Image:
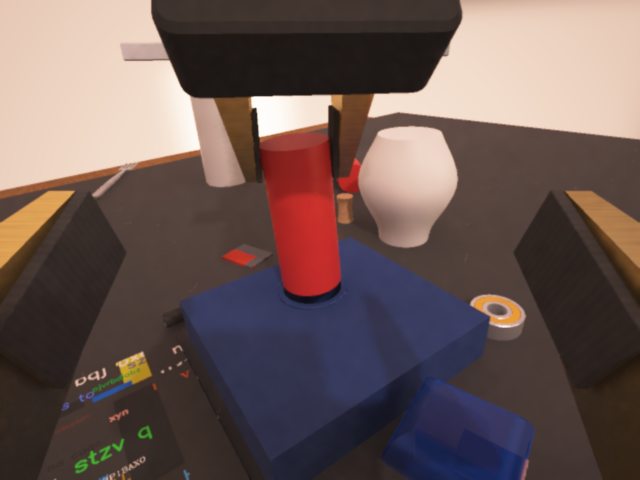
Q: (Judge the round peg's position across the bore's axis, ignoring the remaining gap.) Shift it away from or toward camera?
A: Away
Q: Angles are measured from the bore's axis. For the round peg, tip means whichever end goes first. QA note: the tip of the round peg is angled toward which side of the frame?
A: Right
